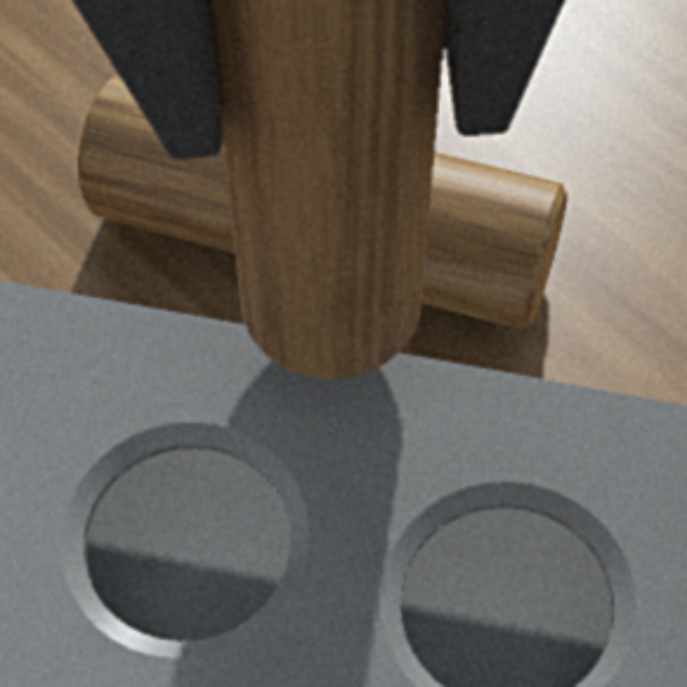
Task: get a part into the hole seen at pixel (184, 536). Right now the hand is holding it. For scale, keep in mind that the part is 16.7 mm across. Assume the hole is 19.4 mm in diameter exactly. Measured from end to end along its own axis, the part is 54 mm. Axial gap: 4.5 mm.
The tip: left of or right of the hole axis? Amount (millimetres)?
18.2 mm right
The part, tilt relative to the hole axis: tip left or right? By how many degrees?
4 degrees left
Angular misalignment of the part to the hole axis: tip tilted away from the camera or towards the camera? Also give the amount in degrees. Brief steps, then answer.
If it were straight, the part would be seen about 28° from end-on
It's seen about 34° from end-on
Its back end leans 34 - 28 = 6° away from the camera, so its tip points towards the camera
=> 6 degrees towards
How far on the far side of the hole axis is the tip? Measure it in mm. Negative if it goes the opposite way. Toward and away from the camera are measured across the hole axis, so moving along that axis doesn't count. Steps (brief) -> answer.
Tip at (331, 306), hole at (184, 536)
Gap along the axis ≈ 4.5 mm
Pushed straight in, it lands at (333, 329)
Its miss has a component of 167.3 px away from the camera
Scale that way ≈ 9.76 px/mm
Offset = 167.3 / 9.76 = 17.1 mm
=> 17.1
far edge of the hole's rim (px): (164, 442)
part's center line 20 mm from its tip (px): (329, 163)
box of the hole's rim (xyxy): [81, 440, 288, 637]
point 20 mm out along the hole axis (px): (147, 453)
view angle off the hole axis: 21 degrees
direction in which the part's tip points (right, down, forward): [0.00, 0.40, 0.91]
